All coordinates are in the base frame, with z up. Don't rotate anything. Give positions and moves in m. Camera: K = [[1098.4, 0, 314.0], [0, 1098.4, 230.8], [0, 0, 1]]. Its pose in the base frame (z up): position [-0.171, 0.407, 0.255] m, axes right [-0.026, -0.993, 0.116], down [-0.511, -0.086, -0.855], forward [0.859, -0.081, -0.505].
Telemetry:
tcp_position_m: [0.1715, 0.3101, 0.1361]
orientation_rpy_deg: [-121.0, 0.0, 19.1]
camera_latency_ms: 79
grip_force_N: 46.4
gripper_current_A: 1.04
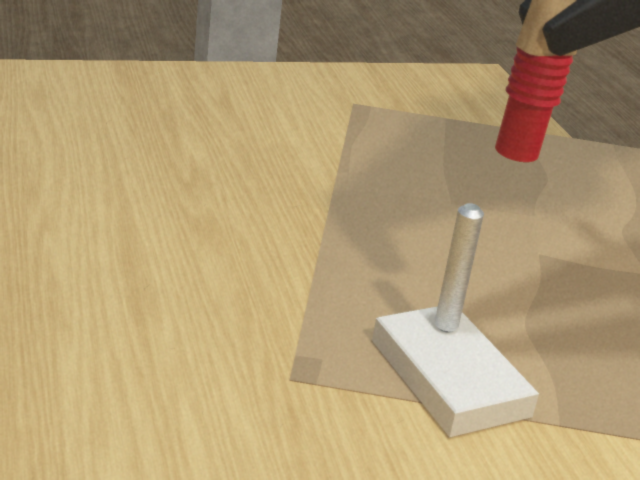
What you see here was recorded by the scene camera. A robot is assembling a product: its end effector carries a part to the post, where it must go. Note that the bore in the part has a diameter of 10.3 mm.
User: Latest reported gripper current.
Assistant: 1.04 A

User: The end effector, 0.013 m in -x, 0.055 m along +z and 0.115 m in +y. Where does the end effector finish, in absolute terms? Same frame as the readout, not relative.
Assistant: [0.1585, 0.4251, 0.1911]
